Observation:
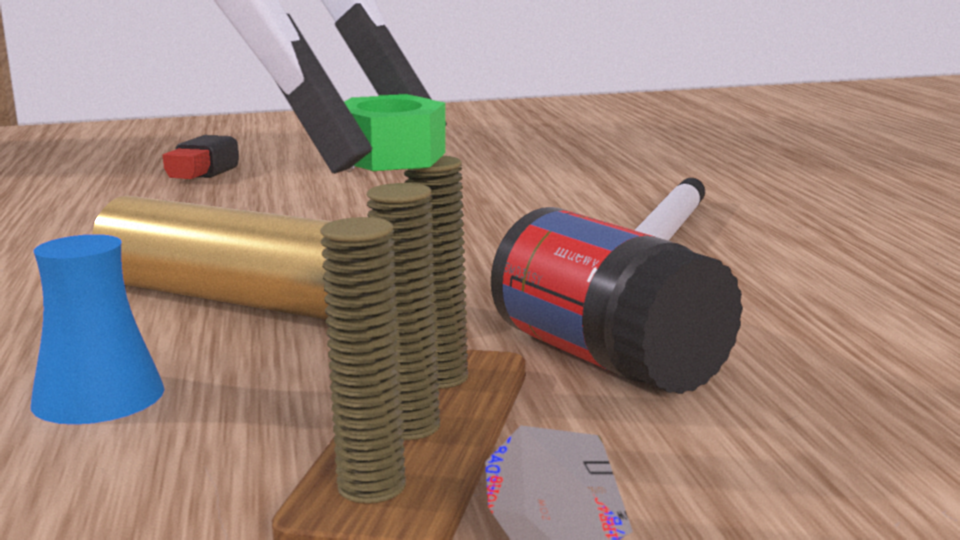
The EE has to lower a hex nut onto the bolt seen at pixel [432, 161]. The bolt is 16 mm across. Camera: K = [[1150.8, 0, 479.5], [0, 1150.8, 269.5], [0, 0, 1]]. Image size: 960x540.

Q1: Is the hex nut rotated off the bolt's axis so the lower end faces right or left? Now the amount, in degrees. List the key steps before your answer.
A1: Lower end at (390, 157)
10 mm back along its center line: (389, 119)
If it were straight, that would be at (388, 119)
The difference has a component of 1.1 px right
At about 3.92 px/mm, that's 1.1 / 3.92 = 0.3 mm
Its top leans asin(0.3 / 10) = 2° that way, so its lower end points left
Final answer: left, 2 deg

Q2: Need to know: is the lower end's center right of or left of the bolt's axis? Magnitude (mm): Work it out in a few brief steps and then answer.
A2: Lower end at (390, 157), bolt at (432, 161)
Gap along the axis ≈ 2.2 mm
Pushed straight on, it lands at (390, 165)
Its miss has a component of 42.0 px left
Scale that way ≈ 3.83 px/mm
Offset = 42.0 / 3.83 = 11.0 mm
Final answer: left, 11.0 mm

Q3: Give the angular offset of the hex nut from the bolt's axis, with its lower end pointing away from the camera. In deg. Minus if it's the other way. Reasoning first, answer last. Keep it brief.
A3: If it were straight, the hex nut would be seen about 78° from end-on
It's seen about 76° from end-on
Its top leans 78 - 76 = 2° closer to the camera, so its lower end points farther from the camera
Final answer: 2

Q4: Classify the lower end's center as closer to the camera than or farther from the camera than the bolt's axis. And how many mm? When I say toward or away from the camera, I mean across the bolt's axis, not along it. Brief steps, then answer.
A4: Lower end at (390, 157), bolt at (432, 161)
Gap along the axis ≈ 2.2 mm
Pushed straight on, it lands at (390, 165)
Its miss has a component of 3.2 px closer to the camera
Scale that way ≈ 0.83 px/mm
Offset = 3.2 / 0.83 = 3.9 mm
Final answer: closer, 3.9 mm

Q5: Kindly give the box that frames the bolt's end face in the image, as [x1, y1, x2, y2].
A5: [405, 155, 460, 167]

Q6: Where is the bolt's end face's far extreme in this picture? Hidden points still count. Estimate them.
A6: (431, 155)

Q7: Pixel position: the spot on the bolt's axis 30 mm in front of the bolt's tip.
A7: (428, 45)

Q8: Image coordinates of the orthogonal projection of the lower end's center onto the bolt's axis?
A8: (432, 152)

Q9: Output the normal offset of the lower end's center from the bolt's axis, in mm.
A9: 11.6 mm

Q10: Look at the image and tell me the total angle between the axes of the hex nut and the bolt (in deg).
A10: 3 deg
